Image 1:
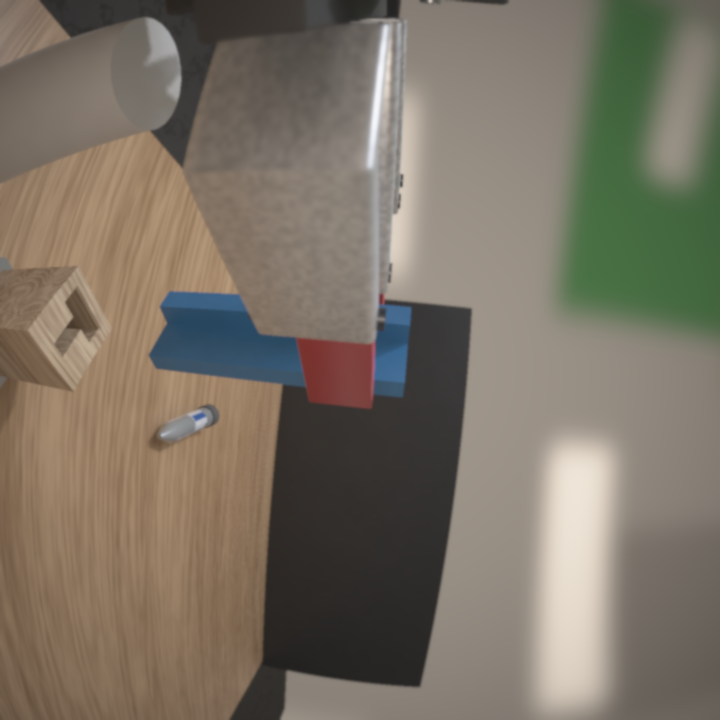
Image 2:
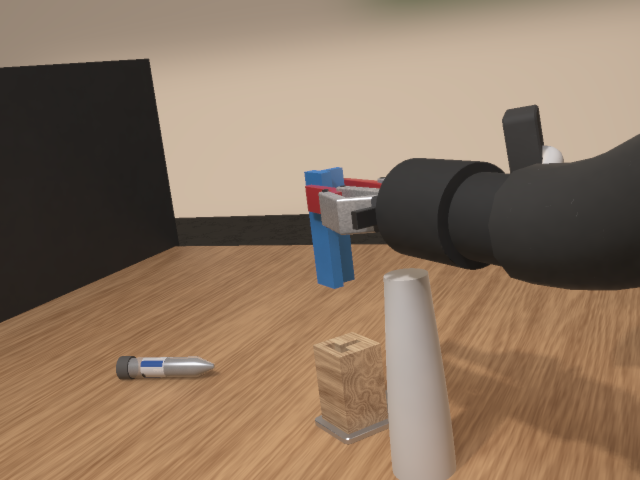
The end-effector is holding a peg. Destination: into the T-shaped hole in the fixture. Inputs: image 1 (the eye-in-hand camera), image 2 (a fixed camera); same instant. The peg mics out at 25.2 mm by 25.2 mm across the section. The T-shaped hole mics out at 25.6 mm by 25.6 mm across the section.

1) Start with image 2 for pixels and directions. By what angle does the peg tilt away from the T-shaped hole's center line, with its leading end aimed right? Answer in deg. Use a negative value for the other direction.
0.0
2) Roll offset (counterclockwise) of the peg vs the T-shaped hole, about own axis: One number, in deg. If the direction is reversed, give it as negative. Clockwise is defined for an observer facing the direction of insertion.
0.0
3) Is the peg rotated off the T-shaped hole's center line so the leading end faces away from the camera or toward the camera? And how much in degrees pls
0.0°
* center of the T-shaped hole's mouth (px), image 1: [74, 329]
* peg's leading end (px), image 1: [165, 337]
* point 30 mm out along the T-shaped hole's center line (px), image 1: [122, 333]
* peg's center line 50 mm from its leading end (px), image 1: [287, 348]
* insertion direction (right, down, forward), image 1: [-0.99, -0.10, 0.08]
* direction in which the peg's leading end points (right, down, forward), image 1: [-0.99, -0.10, 0.08]
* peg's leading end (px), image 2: [339, 282]
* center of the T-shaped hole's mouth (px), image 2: [346, 343]
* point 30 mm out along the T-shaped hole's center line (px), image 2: [342, 309]
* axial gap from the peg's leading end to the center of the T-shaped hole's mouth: 52.5 mm
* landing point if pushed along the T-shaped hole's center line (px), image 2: [346, 343]
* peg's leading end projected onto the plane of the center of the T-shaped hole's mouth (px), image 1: [74, 329]
